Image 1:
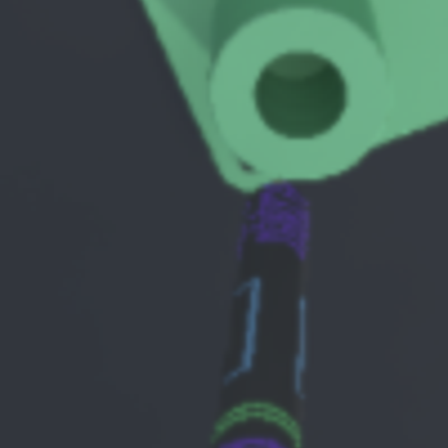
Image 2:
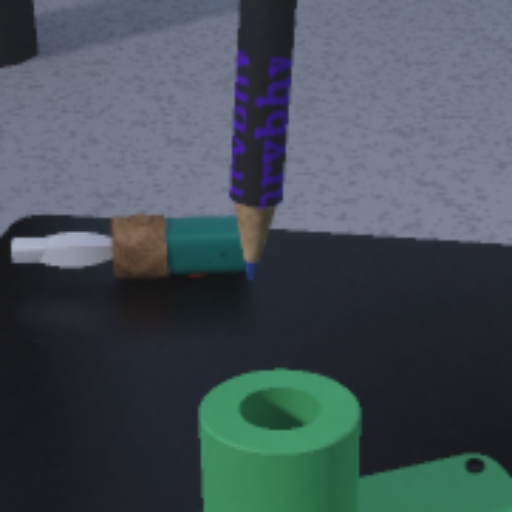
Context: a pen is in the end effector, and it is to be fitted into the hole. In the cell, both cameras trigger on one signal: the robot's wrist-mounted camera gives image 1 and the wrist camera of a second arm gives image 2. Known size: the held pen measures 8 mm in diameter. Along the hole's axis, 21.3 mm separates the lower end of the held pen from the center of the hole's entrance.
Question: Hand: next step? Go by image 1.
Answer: Tilt the pen's back end 2° to the right and 4° further from the camera, pivoting on its leading end. Shift the pen 3.9 mm to the right and 4.3 mm nearer to the camera. Then slide it straight in.
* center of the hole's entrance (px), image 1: [300, 95]
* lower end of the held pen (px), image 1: [279, 180]
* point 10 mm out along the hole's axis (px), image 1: [303, 119]
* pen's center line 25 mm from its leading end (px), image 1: [273, 242]
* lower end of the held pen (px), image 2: [250, 279]
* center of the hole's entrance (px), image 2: [280, 408]
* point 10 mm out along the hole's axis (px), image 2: [279, 354]
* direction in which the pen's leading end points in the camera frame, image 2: [-0.11, 0.87, 0.49]
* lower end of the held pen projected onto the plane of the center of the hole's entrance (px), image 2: [253, 396]
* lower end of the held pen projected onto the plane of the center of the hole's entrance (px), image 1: [275, 125]

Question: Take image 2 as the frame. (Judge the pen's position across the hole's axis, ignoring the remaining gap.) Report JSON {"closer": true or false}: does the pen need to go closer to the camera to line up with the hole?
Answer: {"closer": true}

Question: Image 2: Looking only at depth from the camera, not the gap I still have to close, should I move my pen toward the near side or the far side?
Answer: Toward the near side.
